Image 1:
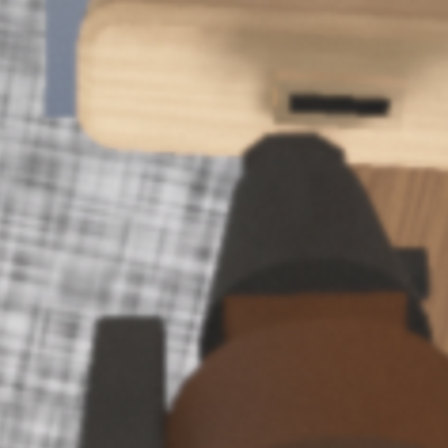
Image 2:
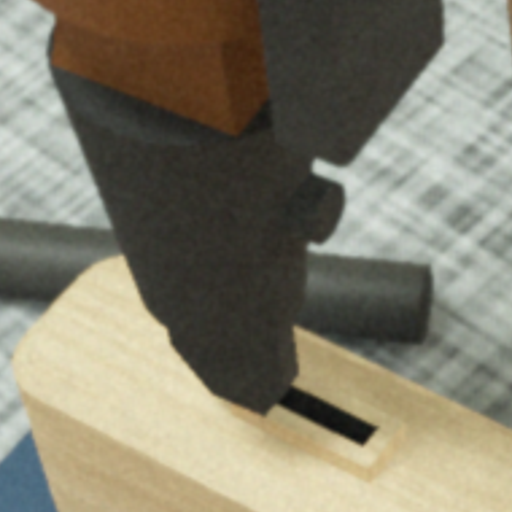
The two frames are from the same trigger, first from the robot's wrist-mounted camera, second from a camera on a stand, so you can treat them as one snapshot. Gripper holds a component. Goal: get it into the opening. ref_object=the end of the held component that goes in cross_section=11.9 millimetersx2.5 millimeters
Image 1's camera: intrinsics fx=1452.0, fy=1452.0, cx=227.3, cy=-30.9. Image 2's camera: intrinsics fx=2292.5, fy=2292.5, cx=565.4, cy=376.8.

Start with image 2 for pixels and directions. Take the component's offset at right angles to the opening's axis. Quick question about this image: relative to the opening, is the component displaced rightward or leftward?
It's displaced leftward.
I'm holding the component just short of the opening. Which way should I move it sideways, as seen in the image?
Right.
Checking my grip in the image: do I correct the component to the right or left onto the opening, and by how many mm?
Right, 6.5 mm
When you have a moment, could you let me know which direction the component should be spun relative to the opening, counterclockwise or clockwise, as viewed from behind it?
Clockwise
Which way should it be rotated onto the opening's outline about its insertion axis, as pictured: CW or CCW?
CW
